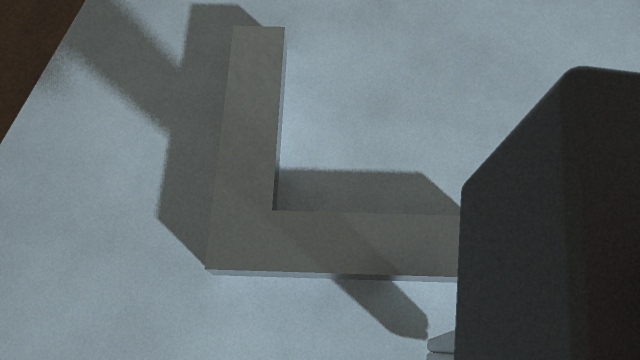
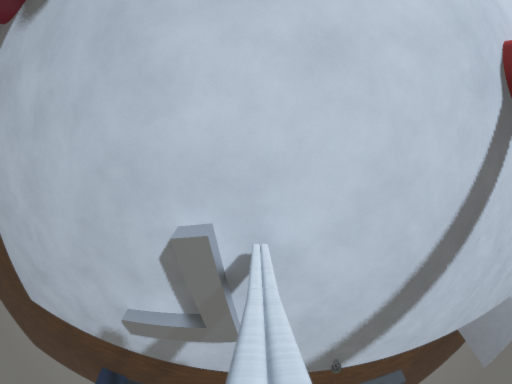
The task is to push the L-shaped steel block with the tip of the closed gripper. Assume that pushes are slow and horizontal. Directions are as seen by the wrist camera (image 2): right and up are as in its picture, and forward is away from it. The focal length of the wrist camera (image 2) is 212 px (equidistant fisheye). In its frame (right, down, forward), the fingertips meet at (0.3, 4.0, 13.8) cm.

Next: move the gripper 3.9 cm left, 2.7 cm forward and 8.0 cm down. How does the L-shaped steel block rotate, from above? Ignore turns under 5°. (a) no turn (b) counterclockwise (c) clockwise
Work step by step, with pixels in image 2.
The push goes from (259, 252) to (215, 324).
In image 2, it goes mostly down.
The center of mass is at (189, 311).
The push's line passes right of the center of mass.
Pushing down, right of the center of mass, turns it clockwise.
Answer: c

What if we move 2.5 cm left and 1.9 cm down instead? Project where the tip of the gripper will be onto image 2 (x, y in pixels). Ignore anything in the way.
(223, 276)

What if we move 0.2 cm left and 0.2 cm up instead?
(257, 250)

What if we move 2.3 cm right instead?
(293, 251)
